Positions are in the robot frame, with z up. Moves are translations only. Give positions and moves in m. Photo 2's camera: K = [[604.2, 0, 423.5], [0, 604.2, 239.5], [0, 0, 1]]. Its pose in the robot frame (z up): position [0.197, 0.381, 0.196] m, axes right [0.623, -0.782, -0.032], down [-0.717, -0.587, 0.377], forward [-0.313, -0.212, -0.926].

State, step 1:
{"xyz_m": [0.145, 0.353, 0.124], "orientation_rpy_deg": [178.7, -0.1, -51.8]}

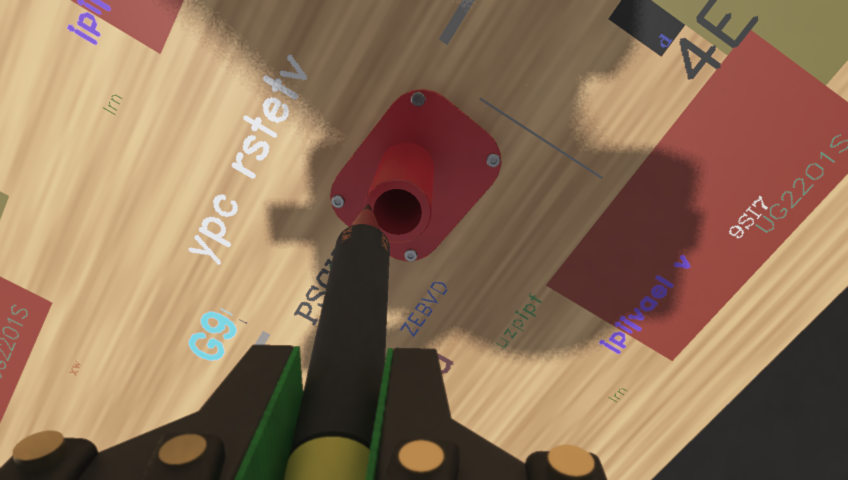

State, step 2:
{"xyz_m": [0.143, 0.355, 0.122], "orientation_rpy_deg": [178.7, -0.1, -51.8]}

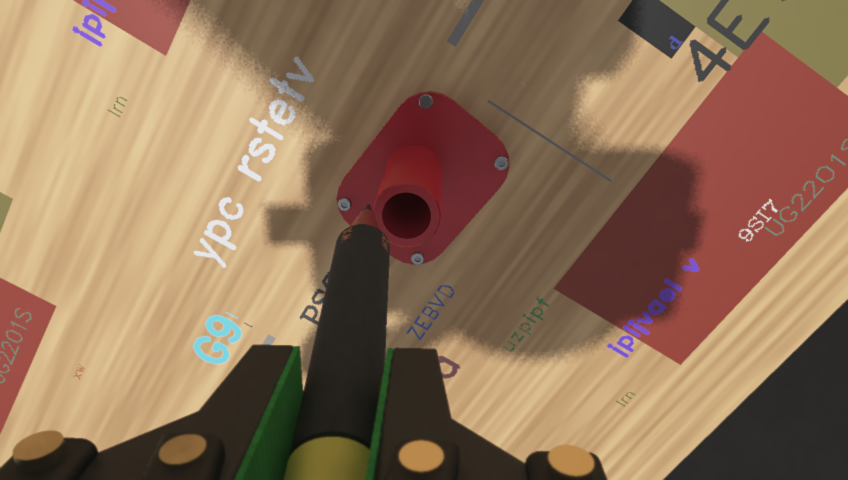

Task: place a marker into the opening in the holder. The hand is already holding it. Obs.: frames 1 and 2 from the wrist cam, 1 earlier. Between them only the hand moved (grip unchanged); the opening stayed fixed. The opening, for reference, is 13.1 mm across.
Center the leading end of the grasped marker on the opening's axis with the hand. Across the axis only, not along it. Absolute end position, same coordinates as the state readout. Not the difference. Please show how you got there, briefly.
Now at [0.143, 0.355, 0.122]
Move by [0.004, -0.010, 0.000]
x: 0.143 + 0.004 = 0.147
y: 0.355 - 0.010 = 0.345
z: 0.122 + 0.000 = 0.122
Final answer: [0.147, 0.345, 0.122]
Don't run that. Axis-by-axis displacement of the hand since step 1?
[-0.002, 0.002, -0.002]
